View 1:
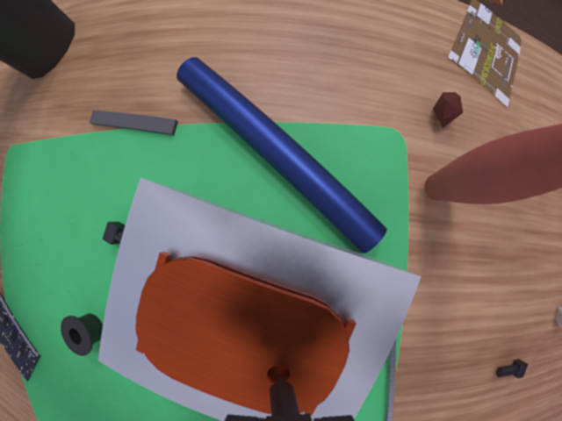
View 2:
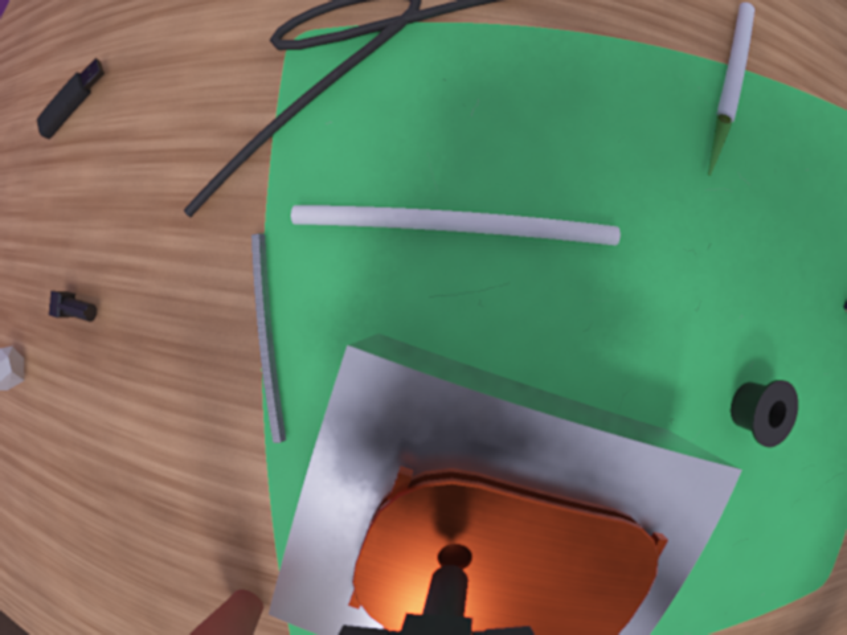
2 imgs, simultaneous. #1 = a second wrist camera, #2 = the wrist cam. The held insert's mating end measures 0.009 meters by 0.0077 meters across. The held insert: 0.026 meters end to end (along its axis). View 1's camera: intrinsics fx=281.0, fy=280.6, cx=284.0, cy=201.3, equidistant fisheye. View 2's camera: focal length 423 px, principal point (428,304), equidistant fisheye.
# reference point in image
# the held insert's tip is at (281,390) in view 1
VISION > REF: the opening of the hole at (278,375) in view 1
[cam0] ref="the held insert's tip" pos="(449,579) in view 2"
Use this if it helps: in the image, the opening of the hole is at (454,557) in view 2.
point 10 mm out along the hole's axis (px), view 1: (277,391)
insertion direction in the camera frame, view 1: [0.01, 0.07, 1.00]
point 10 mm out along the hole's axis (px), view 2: (455,583)
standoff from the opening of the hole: 9 mm
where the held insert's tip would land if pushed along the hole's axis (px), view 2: (449,556)
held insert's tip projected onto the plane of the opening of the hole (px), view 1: (282,376)
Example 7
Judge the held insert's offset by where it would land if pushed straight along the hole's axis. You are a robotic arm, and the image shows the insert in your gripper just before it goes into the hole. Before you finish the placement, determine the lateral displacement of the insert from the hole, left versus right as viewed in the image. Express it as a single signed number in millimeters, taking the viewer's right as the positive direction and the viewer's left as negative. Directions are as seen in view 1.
+1 mm
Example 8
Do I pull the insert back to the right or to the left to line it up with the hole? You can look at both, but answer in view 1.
left
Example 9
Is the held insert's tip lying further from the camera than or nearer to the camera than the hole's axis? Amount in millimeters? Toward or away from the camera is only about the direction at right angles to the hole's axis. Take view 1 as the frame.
0 mm
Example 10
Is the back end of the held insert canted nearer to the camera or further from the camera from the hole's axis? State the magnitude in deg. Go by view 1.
1.4° further
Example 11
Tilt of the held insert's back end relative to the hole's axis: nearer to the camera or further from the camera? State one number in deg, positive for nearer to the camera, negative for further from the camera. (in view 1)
-1.4
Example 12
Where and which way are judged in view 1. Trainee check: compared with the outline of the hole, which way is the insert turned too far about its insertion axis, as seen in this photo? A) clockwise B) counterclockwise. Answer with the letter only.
B
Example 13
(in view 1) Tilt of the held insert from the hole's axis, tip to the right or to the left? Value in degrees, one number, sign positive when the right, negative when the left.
-6.2
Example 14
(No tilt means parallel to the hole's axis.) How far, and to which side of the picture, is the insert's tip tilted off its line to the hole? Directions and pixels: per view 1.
6.2° to the left
